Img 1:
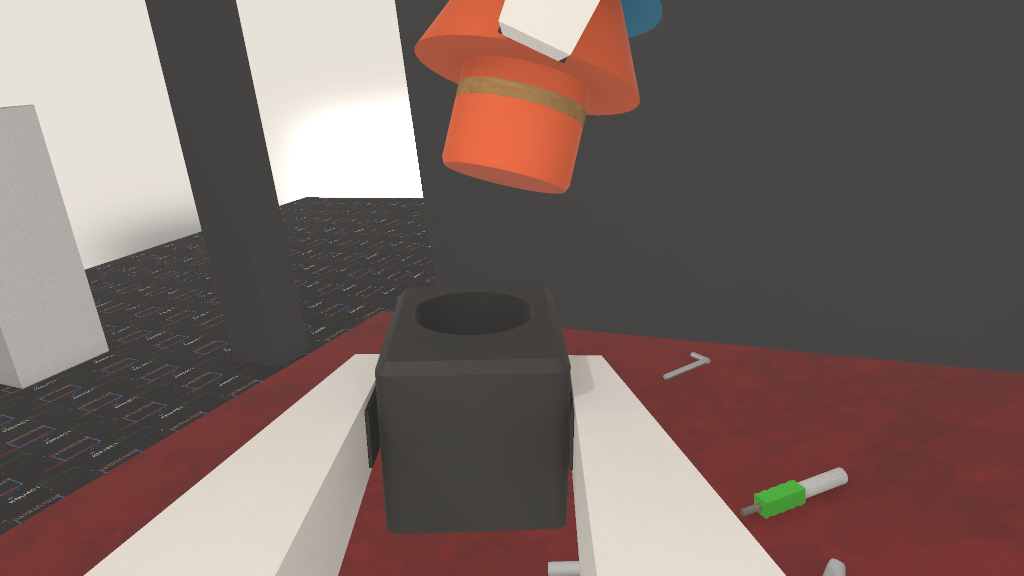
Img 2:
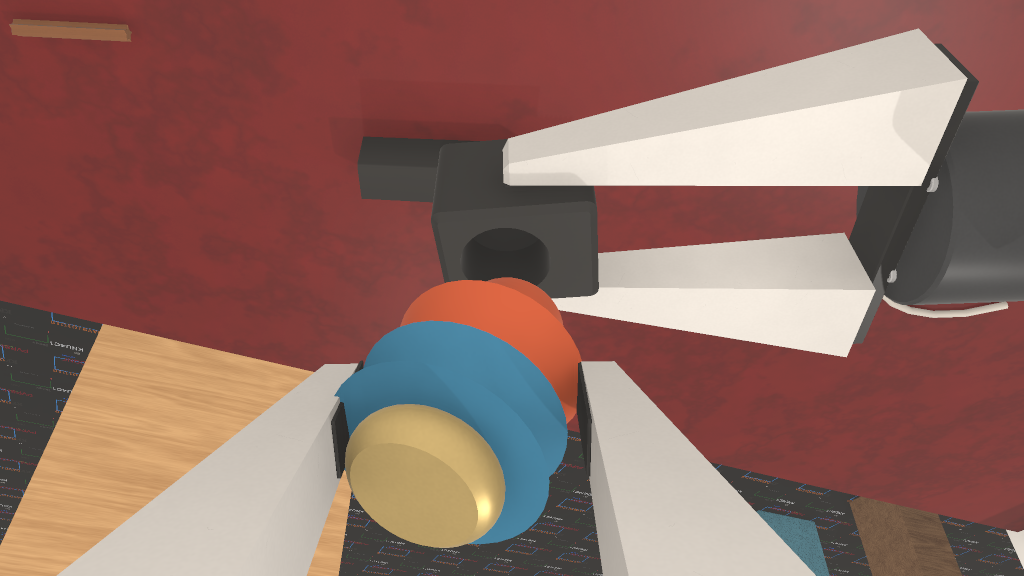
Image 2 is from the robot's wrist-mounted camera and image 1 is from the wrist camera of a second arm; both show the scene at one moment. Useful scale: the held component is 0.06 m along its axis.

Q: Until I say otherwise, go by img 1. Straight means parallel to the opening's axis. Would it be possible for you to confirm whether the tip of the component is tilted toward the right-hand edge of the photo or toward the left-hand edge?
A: It is tilted toward the left-hand edge.

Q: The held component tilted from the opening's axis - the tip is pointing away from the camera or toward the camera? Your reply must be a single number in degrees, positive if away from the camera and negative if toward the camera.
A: -17

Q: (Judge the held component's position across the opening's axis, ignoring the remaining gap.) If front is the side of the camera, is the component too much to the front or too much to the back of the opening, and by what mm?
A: Too much to the front, 3.4 mm.

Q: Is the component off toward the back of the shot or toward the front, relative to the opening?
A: Toward the front
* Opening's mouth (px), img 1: (473, 311)
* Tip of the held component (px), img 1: (504, 178)
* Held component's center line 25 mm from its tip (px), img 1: (532, 53)
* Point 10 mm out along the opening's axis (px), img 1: (472, 267)
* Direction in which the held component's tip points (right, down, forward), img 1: [-0.22, 0.97, 0.02]
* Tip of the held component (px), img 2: (515, 320)
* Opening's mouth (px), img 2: (505, 262)
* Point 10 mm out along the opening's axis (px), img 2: (505, 287)
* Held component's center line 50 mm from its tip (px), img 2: (435, 457)
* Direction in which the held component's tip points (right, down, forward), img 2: [0.31, -0.49, 0.82]
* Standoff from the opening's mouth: 2.92 cm
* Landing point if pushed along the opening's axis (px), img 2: (515, 243)
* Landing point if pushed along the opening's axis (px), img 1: (505, 317)
